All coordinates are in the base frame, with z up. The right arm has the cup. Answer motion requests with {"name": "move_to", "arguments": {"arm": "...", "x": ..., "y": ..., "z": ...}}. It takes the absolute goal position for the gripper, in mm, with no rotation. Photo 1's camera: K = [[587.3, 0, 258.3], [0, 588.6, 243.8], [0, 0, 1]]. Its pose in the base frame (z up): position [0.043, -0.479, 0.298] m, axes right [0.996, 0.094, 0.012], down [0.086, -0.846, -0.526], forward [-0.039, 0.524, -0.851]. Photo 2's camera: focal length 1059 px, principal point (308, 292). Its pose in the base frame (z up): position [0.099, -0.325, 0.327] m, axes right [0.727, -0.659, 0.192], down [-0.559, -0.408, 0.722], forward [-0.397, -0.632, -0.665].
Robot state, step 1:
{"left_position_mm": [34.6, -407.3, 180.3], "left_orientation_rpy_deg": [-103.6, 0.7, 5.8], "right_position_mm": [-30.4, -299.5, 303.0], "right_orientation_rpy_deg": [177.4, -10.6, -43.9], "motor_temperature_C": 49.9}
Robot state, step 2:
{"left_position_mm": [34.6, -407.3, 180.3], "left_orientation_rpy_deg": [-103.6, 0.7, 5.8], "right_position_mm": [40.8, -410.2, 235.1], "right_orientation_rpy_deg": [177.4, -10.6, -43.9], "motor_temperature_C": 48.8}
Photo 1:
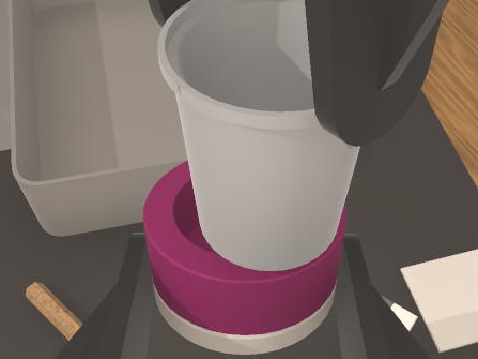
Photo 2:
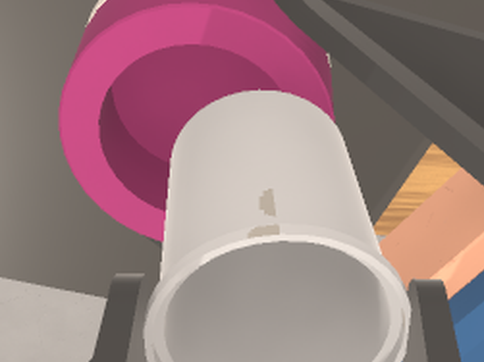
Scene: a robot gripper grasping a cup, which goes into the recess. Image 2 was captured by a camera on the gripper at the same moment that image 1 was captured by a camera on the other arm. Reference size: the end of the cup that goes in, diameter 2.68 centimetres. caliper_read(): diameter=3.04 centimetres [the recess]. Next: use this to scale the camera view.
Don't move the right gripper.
{"name": "move_to", "arguments": {"arm": "right", "x": 40.8, "y": -410.2, "z": 235.1}}

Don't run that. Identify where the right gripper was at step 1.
[-30.4, -299.5, 303.0]

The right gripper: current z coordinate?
235.1 mm
